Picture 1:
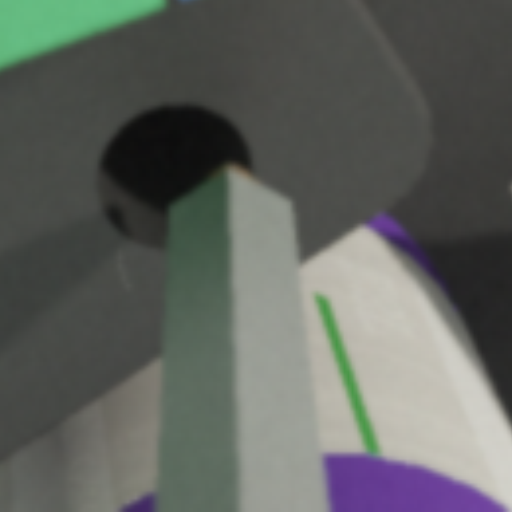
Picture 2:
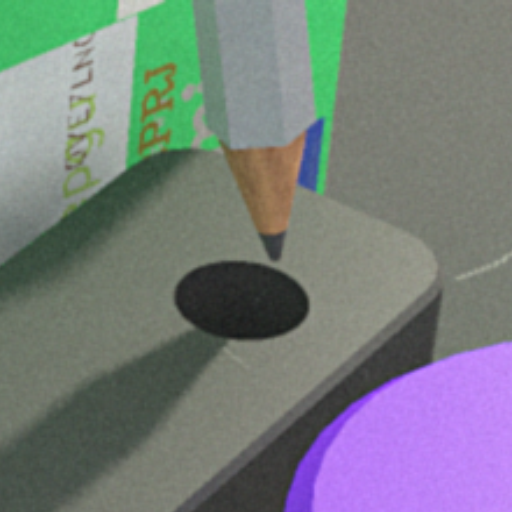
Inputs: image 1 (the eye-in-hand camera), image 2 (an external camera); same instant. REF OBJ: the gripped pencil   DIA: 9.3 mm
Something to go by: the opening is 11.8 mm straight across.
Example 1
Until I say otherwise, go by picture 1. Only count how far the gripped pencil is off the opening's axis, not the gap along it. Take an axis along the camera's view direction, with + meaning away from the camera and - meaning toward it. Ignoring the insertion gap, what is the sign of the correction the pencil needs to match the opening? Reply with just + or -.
+
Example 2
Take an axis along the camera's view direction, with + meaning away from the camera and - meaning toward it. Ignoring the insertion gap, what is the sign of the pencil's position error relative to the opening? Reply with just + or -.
-
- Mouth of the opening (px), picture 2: (241, 300)
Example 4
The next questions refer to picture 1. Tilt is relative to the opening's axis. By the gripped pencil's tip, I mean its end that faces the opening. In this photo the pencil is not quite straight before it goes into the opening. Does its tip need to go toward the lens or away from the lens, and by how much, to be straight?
Toward the lens, 10°
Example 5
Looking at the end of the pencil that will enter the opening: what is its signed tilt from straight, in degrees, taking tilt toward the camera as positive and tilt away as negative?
-10°
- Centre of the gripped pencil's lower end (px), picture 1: (229, 168)
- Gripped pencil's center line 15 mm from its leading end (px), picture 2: (259, 105)
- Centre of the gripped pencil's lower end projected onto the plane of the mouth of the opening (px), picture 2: (272, 281)
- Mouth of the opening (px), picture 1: (175, 177)
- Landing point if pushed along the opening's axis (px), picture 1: (224, 153)
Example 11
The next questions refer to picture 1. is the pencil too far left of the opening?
no
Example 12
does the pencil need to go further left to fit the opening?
yes
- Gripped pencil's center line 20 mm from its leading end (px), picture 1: (233, 281)
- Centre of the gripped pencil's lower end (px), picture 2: (275, 259)
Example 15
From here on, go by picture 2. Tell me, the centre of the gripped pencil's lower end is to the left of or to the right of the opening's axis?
Right
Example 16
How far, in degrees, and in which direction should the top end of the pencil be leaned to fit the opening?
11° to the right
